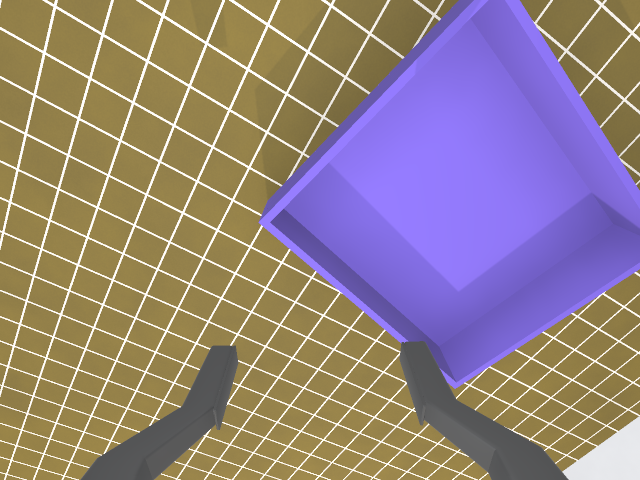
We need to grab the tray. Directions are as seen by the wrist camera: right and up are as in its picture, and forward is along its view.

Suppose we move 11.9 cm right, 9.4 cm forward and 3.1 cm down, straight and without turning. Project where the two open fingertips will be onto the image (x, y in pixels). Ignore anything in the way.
(433, 353) and (532, 350)

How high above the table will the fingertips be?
0.5 cm

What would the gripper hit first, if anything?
The tray
